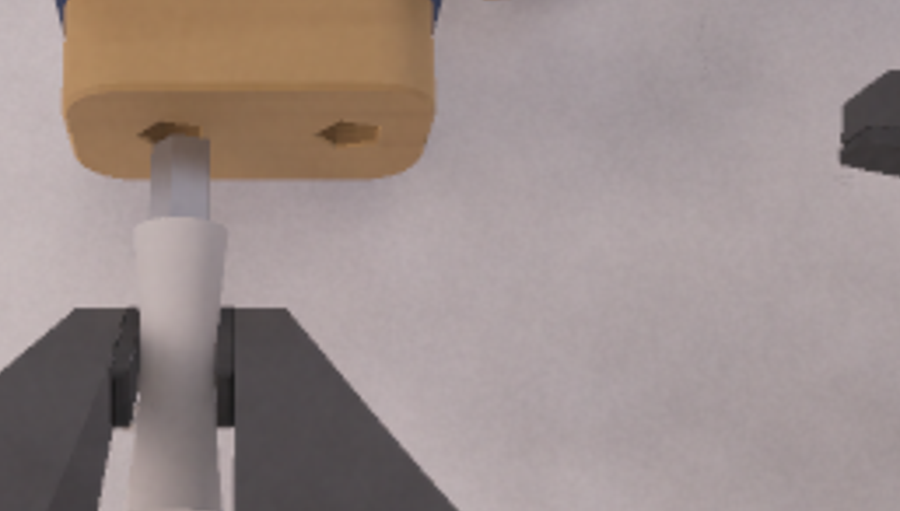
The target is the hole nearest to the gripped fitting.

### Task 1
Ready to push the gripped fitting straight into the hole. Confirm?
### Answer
No. Move the gripped fitting 0.12 cm left and 0.17 cm to the far side. Then push it straight in.

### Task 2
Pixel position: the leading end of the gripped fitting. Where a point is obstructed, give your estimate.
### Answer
(184, 145)

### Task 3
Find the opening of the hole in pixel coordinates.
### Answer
(172, 135)

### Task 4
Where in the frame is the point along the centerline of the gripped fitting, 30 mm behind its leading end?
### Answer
(175, 444)

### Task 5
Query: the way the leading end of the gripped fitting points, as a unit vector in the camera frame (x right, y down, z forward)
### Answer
[0.02, -0.95, 0.30]

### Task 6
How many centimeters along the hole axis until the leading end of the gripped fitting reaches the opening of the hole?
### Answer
0.18 cm

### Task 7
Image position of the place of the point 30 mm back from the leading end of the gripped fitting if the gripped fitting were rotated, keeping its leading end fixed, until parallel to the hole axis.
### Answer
(180, 444)

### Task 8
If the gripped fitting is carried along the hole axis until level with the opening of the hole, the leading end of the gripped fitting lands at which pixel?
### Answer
(184, 129)
